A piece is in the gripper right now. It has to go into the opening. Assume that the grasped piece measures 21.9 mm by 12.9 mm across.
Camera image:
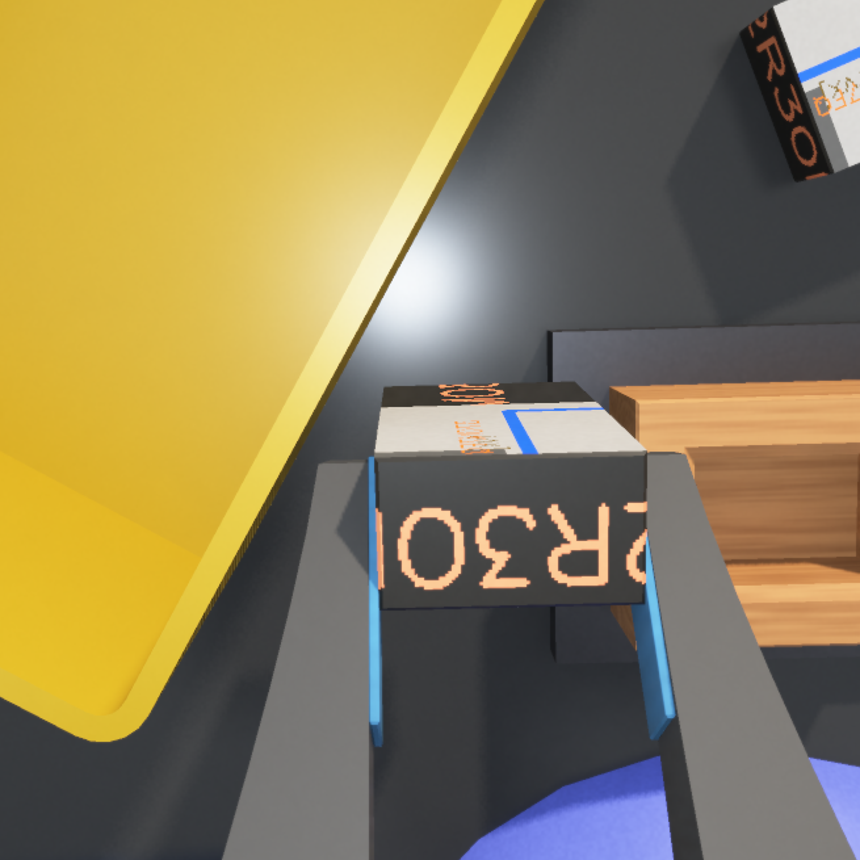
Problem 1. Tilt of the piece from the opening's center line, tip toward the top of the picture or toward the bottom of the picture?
up

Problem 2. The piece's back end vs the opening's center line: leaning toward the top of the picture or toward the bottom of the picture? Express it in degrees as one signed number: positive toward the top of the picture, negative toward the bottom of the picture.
-3

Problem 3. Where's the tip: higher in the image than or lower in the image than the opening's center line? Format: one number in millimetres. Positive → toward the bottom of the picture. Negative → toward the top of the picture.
-11.1

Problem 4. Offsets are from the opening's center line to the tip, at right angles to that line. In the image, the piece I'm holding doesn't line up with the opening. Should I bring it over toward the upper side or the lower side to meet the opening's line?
lower

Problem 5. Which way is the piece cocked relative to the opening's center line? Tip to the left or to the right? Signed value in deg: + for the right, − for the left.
0

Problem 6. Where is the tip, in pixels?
x=479, y=438

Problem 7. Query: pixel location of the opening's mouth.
x=801, y=523

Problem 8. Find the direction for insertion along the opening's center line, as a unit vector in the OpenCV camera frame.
[0.01, -0.12, 0.99]

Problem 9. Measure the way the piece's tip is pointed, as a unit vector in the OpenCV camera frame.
[0.01, -0.18, 0.98]

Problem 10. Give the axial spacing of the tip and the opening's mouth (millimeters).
4.8

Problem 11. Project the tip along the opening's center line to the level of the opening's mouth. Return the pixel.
x=476, y=432
